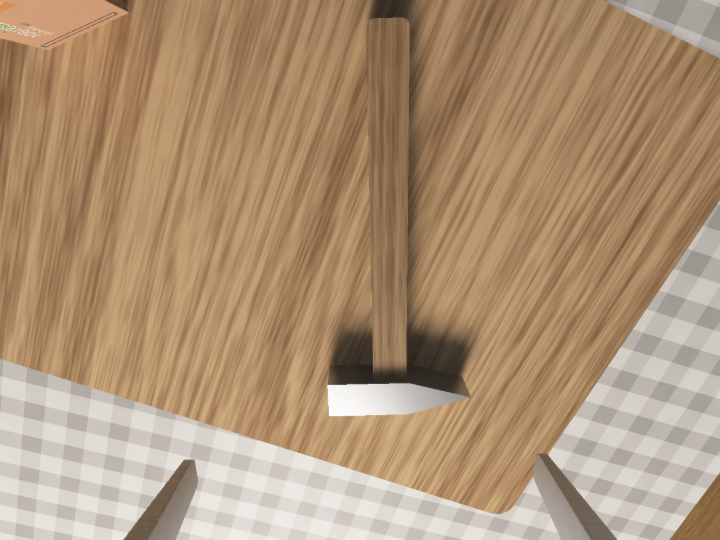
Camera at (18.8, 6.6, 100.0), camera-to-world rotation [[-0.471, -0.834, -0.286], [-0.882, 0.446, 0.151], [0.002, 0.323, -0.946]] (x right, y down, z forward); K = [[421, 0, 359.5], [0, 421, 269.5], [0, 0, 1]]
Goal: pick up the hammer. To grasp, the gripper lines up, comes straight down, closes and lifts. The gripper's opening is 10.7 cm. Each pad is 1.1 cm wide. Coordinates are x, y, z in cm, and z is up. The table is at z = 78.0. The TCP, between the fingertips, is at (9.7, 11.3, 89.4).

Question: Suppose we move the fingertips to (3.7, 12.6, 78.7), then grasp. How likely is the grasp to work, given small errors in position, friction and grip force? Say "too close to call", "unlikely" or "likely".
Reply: unlikely

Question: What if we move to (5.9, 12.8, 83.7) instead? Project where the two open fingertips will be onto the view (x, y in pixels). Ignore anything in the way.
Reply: (260, 446) and (484, 442)
